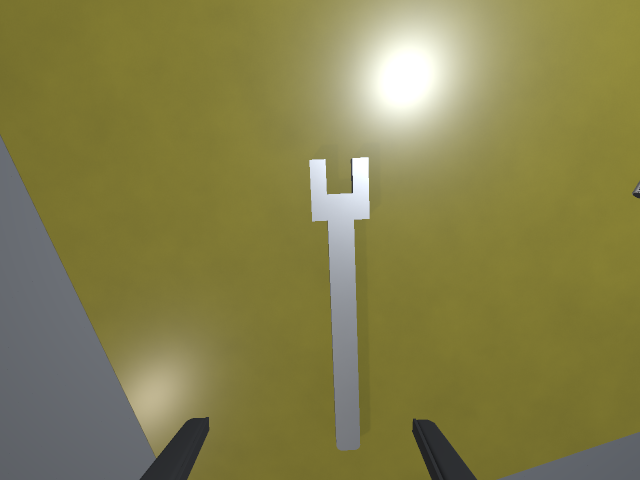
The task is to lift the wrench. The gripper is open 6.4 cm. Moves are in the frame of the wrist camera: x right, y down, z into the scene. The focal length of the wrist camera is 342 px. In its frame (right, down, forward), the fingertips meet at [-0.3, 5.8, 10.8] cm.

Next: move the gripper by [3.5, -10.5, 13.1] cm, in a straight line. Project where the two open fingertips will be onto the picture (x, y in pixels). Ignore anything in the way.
[320, 172] and [411, 174]

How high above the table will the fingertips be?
2.0 cm

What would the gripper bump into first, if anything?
Nothing

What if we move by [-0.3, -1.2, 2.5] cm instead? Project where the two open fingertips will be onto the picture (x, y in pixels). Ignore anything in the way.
[221, 358] and [386, 360]
